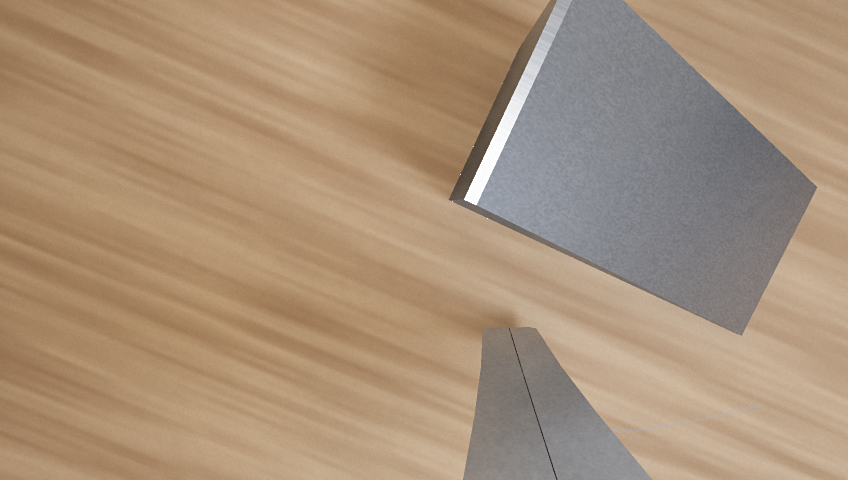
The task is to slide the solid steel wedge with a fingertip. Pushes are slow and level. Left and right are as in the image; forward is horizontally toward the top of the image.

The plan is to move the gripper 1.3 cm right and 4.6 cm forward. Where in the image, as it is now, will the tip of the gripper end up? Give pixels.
[566, 136]

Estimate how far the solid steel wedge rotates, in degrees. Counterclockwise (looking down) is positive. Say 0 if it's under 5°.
-18
